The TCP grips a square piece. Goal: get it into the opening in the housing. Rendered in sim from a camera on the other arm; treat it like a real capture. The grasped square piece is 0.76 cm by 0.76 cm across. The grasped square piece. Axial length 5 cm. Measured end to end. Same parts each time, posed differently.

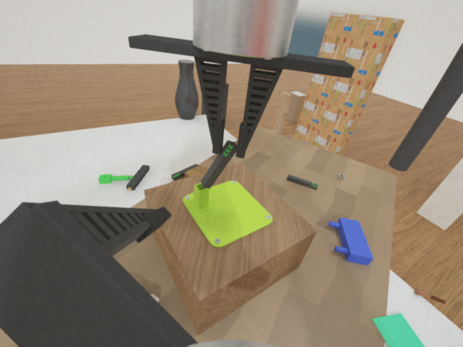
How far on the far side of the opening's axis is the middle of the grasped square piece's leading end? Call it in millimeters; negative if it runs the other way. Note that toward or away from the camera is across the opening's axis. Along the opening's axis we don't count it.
-4
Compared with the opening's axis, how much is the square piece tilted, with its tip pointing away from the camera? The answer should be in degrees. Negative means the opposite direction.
6
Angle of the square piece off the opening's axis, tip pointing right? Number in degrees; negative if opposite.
-23

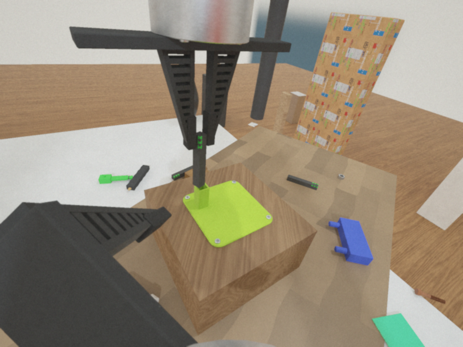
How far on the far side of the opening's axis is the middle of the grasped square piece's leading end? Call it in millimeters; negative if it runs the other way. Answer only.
-4
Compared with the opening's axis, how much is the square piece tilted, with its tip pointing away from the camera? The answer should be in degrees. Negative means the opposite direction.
0
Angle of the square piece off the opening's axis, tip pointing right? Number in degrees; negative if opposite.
0

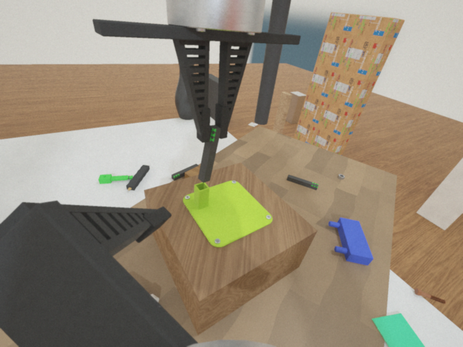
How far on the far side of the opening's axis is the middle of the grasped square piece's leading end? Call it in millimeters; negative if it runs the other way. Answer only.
-3
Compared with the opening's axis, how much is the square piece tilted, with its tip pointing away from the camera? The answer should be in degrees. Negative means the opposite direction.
-4
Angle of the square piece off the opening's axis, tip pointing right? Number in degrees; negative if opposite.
-8

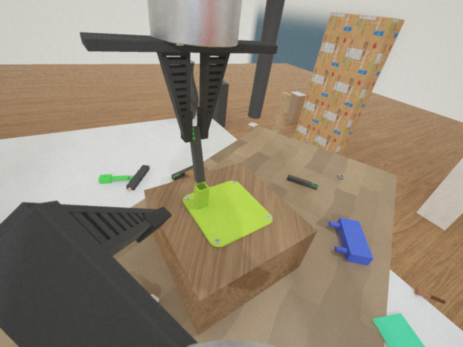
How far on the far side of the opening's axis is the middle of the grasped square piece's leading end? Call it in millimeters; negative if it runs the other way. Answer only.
3
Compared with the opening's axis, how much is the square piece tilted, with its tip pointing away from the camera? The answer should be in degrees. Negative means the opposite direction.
-15
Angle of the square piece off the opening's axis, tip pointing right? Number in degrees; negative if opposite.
7

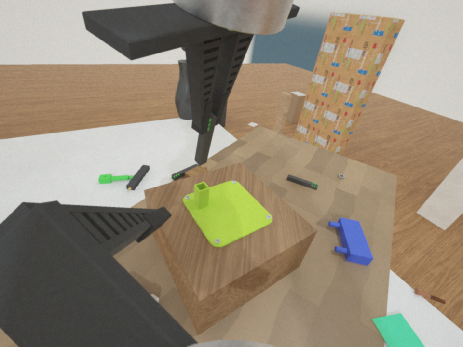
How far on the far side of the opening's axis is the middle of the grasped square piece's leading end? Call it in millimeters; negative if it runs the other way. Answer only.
4
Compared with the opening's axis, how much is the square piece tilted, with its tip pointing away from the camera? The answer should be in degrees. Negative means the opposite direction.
15
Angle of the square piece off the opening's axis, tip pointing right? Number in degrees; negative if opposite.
-6

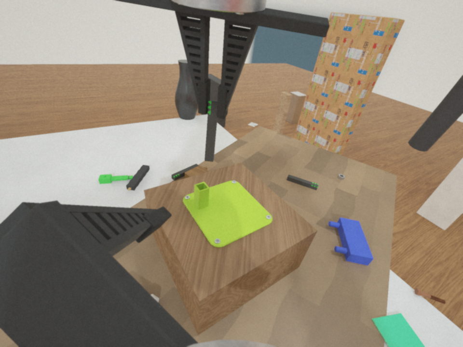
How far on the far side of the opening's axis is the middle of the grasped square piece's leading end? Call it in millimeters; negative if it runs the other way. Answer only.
7
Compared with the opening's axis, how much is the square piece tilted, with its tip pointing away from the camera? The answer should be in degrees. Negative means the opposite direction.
-15
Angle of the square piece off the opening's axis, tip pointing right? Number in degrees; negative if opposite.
-2
